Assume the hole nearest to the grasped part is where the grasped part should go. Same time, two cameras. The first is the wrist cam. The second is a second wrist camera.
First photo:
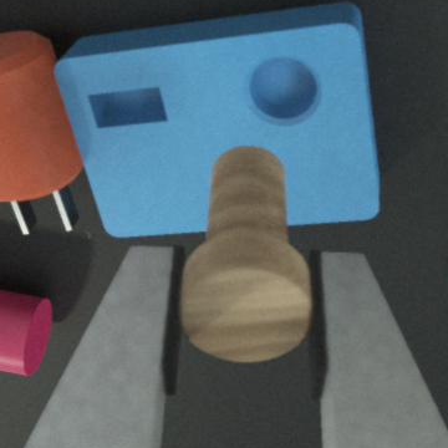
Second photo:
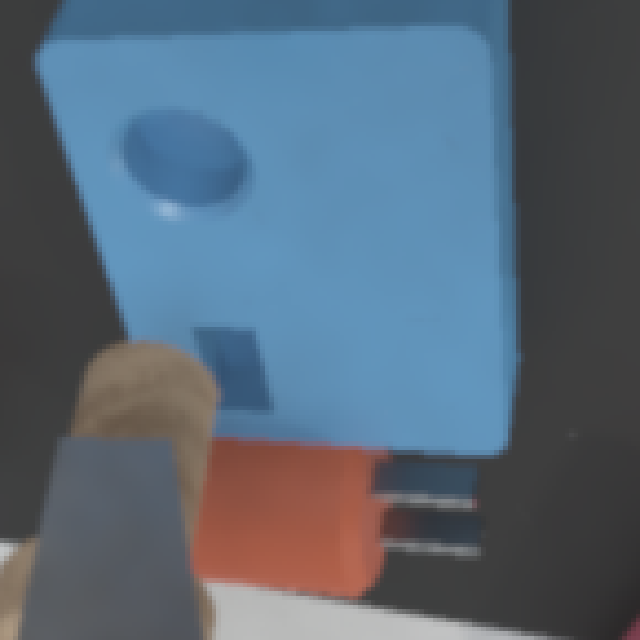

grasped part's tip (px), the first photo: (247, 175)
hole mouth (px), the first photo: (282, 90)
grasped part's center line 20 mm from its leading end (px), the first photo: (246, 242)
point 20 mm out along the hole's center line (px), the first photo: (272, 130)
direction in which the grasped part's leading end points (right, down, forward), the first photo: [0.02, -0.61, 0.79]
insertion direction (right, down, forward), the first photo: [0.15, -0.51, 0.84]
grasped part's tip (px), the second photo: (151, 390)
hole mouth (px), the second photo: (180, 167)
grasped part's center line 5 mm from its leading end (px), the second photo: (144, 422)
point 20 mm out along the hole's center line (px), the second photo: (138, 285)
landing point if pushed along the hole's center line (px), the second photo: (216, 193)
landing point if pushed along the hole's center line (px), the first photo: (267, 107)

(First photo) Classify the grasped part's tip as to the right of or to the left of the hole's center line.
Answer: left

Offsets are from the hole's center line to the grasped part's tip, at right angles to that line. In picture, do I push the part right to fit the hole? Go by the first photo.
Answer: Yes

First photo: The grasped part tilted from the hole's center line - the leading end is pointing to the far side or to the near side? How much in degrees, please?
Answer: 4° to the near side

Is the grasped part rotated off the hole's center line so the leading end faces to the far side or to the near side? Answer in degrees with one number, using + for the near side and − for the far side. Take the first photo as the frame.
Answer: 4

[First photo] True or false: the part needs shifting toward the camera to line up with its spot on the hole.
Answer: True

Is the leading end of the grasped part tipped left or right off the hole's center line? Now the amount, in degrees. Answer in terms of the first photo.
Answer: 9° left

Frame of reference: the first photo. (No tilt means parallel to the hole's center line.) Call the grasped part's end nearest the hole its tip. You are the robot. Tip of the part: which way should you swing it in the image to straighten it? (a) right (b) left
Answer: a
